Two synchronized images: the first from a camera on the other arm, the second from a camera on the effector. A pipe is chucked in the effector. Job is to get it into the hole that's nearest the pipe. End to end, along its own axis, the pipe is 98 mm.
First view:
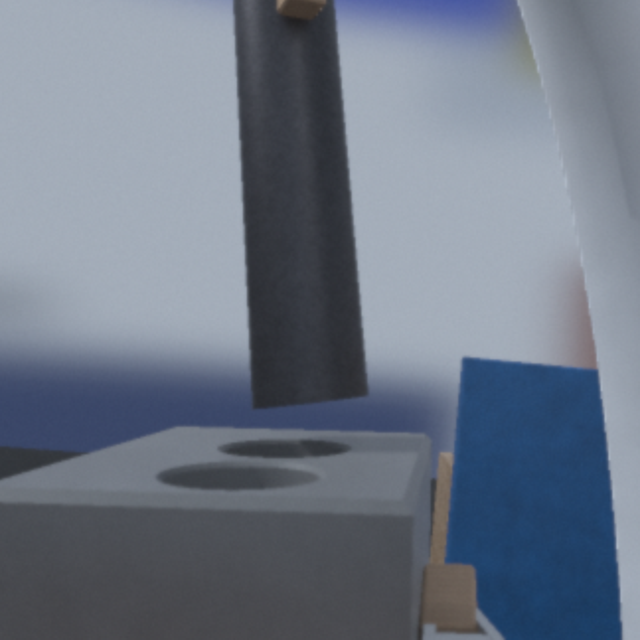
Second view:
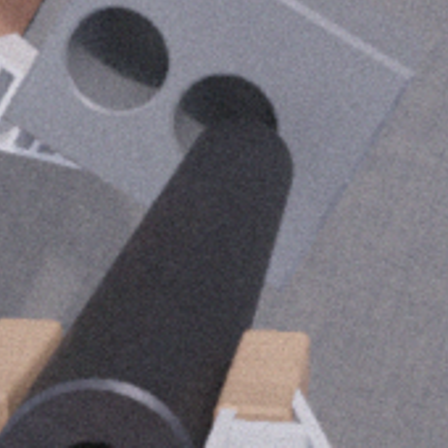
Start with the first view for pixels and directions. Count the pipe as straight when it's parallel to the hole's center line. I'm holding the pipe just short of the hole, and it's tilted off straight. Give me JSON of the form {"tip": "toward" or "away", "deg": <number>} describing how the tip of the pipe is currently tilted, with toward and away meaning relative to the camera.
{"tip": "toward", "deg": 3}
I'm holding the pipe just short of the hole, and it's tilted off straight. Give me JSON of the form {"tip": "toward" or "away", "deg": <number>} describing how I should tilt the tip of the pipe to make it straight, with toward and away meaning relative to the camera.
{"tip": "away", "deg": 3}
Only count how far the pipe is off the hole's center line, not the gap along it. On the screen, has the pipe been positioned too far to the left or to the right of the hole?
It has been positioned too far to the right.
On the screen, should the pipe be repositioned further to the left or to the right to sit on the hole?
It should be repositioned further to the left.
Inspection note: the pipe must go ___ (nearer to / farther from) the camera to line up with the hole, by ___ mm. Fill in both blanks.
Nearer to, 6.6 mm
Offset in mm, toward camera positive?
-6.6 mm
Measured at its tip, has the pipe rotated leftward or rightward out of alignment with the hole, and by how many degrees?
Rightward, 7°
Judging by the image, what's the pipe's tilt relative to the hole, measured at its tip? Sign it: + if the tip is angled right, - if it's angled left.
7°
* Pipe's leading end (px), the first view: (311, 402)
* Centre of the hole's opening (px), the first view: (285, 447)
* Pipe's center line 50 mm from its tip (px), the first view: (294, 149)
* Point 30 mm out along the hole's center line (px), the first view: (296, 277)
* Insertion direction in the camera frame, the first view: [-0.02, 0.98, -0.22]
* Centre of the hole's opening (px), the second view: (224, 127)
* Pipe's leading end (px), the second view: (239, 171)
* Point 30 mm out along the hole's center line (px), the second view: (179, 191)
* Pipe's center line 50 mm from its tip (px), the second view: (189, 280)
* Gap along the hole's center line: 7.2 mm
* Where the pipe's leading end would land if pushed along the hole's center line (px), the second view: (247, 157)
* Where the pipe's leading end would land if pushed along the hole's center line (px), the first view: (309, 442)
